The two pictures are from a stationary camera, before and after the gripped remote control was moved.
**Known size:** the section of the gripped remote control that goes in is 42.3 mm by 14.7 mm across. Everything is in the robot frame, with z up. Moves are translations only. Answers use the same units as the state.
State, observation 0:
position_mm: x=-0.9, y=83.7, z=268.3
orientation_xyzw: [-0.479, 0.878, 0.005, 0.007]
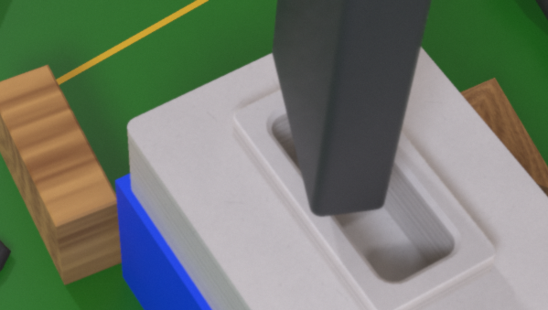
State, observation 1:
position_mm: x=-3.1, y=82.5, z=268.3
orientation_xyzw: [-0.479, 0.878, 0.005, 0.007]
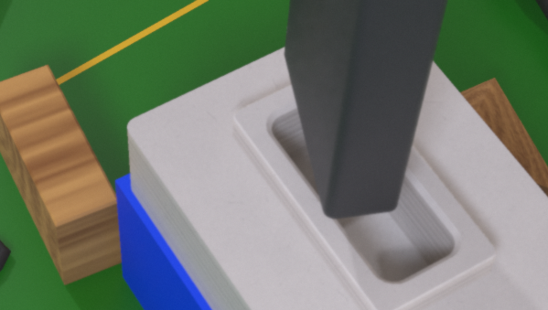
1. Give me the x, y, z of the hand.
x=-3.1, y=82.5, z=268.3
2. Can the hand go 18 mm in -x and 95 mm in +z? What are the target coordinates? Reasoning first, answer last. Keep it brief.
Now at x=-3.1, y=82.5, z=268.3
Move by x=-18.0, y=0.0, z=95.0
x: -3.1 - 18.0 = -21.1
y: 82.5 + 0.0 = 82.5
z: 268.3 + 95.0 = 363.3
=> x=-21.1, y=82.5, z=363.3
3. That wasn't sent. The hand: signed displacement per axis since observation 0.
x=-2.2, y=-1.2, z=0.0
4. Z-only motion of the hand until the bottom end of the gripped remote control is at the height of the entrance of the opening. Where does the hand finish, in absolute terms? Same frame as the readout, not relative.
x=-3.1, y=82.5, z=257.6
